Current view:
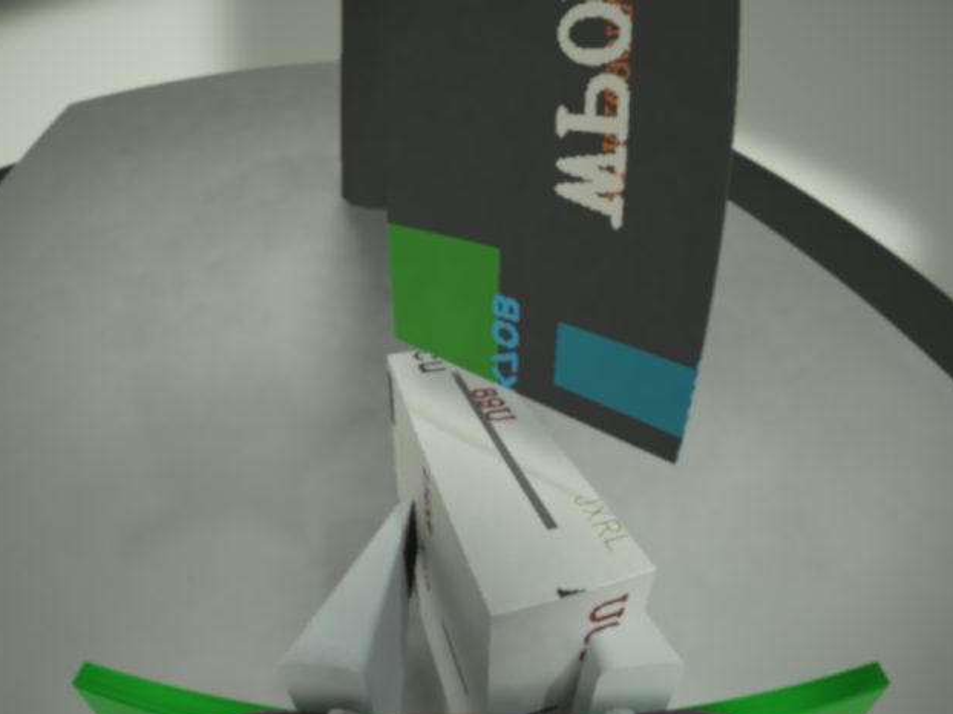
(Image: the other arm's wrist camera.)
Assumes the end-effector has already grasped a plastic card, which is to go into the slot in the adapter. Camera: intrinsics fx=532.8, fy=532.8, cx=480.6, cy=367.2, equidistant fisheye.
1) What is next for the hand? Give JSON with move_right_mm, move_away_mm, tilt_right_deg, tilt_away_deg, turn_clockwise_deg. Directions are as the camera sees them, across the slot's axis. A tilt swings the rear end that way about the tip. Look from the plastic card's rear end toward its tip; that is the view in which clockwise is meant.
{"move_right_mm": -3.1, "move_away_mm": 11.2, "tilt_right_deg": 0, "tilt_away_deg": 4, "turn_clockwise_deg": 30}
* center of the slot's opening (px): (492, 432)
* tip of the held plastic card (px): (512, 390)
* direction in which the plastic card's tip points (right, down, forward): [0.00, 0.88, 0.48]
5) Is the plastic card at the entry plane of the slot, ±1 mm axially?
no
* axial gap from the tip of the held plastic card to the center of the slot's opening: 14.2 mm
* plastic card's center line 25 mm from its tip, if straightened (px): (517, 221)
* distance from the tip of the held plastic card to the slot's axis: 11.6 mm
